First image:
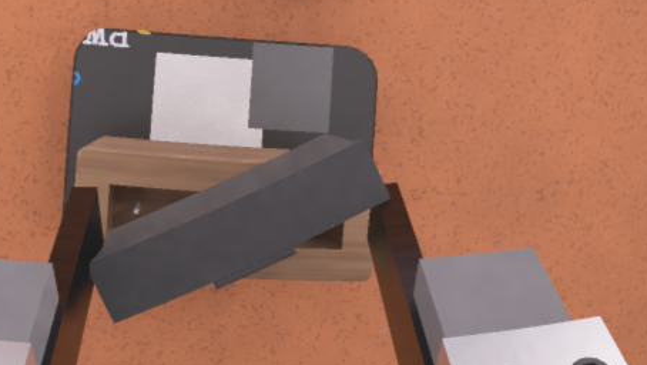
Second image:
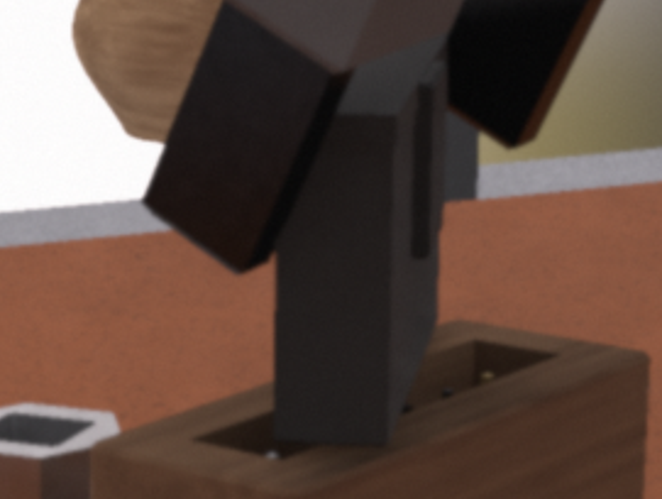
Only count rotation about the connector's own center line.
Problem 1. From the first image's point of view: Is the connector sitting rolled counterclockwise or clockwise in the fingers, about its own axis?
counterclockwise

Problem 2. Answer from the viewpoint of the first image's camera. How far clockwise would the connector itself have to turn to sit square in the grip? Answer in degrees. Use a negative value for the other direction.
24

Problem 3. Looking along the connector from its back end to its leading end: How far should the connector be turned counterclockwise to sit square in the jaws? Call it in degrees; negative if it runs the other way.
-24
